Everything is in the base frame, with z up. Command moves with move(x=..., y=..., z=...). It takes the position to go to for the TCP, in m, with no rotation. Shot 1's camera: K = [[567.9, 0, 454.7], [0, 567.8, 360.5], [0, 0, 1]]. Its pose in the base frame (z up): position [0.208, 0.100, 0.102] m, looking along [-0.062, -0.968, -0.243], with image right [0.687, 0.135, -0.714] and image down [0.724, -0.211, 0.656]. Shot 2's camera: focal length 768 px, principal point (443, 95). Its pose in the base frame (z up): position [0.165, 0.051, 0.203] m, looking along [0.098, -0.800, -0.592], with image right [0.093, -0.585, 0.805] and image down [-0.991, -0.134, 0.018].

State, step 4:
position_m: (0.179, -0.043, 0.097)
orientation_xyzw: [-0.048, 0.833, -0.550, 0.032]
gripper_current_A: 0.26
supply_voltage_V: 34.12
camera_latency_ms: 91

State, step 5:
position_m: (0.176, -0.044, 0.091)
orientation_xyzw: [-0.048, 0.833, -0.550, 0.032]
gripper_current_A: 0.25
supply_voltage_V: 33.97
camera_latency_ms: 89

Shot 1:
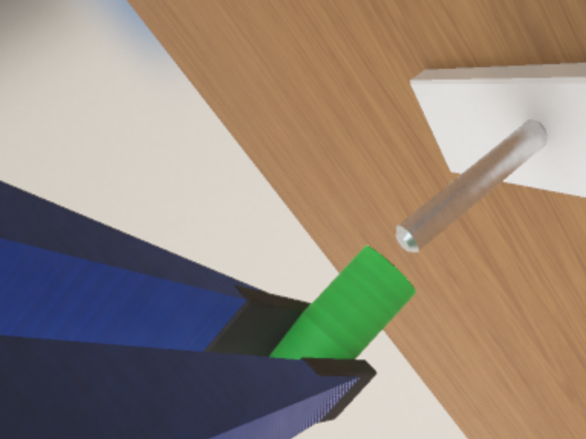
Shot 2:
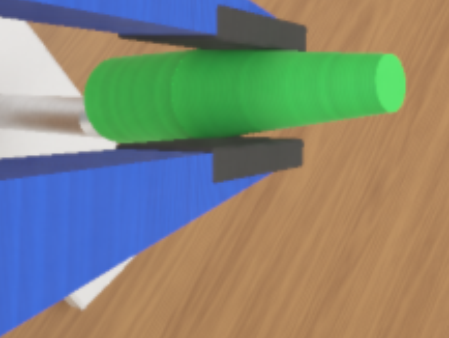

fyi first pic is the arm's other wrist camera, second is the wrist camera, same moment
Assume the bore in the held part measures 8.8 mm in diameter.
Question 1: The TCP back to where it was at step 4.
move(x=0.179, y=-0.043, z=0.097)
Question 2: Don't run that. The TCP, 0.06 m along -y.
move(x=0.176, y=-0.104, z=0.091)
